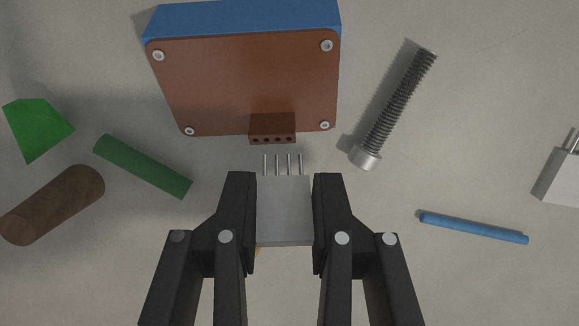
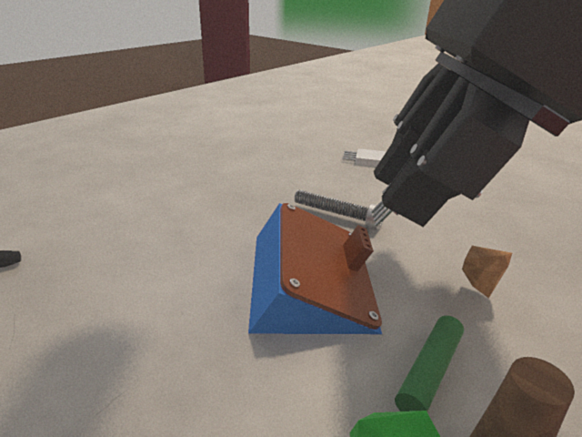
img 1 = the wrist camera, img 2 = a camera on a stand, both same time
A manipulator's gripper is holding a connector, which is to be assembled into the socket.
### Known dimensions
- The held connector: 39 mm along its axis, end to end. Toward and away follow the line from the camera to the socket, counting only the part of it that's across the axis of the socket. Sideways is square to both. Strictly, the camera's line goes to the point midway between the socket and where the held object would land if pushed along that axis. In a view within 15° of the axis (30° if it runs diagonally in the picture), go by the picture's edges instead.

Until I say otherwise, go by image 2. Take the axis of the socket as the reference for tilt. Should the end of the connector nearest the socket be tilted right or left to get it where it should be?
right
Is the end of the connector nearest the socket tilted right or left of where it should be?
left
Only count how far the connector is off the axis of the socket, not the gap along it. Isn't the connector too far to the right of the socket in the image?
No
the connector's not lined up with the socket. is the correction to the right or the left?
to the right
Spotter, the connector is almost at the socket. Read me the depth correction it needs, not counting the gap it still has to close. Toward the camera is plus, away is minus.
+4.4 mm
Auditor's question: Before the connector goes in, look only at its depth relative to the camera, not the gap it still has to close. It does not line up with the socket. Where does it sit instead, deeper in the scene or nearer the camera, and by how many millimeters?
Deeper in the scene, 4.4 mm
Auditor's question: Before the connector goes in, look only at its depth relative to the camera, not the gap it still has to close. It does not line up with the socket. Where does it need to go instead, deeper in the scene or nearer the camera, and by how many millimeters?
Nearer the camera, 4.4 mm
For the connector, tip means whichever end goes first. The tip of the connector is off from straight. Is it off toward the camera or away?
toward
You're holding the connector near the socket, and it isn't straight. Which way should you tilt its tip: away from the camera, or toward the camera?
away
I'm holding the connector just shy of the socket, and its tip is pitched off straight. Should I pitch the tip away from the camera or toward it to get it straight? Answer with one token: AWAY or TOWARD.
AWAY
